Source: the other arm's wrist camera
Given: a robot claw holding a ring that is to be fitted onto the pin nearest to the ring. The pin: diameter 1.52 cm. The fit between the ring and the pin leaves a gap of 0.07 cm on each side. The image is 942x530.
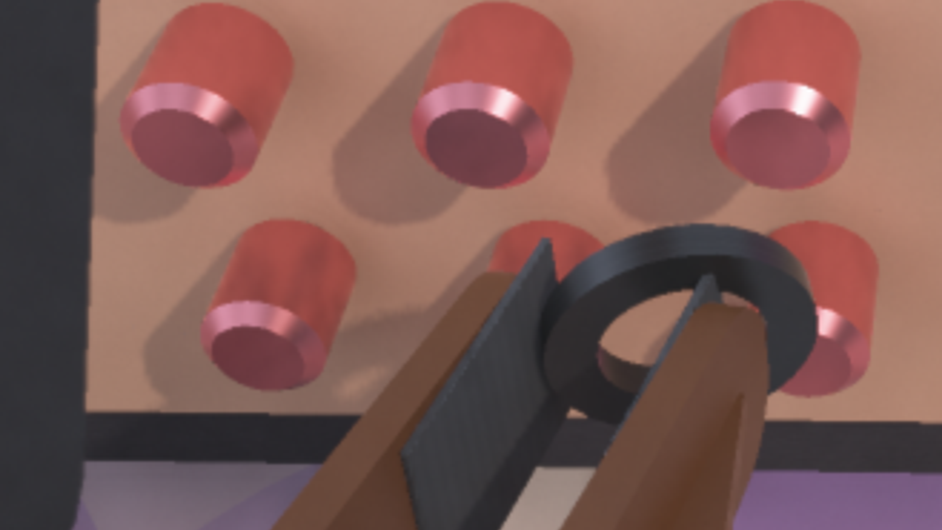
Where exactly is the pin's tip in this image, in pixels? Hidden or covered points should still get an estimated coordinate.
(777, 149)
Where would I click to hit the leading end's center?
(676, 312)
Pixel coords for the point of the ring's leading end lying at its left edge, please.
(539, 321)
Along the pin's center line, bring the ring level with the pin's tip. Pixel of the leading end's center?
(711, 144)
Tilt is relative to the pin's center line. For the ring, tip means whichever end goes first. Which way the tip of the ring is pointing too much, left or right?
It points too much to the left.
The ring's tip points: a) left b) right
a
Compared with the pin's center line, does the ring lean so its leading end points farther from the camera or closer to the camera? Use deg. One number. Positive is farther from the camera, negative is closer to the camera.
-4
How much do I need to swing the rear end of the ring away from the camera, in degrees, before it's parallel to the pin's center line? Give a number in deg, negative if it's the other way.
-4
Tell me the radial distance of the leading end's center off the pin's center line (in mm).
7.1 mm
